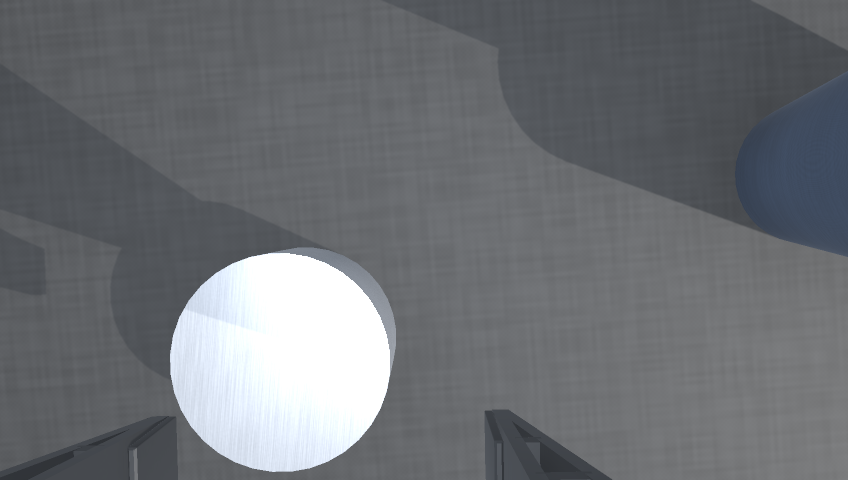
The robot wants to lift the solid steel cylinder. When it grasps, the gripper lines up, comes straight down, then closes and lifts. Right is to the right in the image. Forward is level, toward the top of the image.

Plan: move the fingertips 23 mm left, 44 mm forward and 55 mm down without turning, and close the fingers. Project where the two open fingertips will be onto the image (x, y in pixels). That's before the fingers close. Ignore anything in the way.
(172, 254) and (398, 249)

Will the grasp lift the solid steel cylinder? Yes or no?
No

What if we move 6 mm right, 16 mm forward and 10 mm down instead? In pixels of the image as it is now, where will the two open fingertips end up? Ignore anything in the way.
(214, 372) and (502, 367)

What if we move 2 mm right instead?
(186, 449) and (493, 443)
